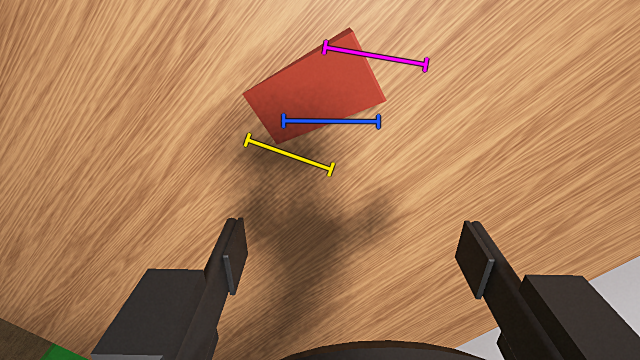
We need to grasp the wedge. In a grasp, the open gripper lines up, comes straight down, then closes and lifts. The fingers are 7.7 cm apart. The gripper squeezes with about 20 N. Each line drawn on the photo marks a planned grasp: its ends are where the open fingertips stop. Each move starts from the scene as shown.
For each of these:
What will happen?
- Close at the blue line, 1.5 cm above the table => It slips out of the fingers as they lift.
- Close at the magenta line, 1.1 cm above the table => A finger hits the wedge on the way in.
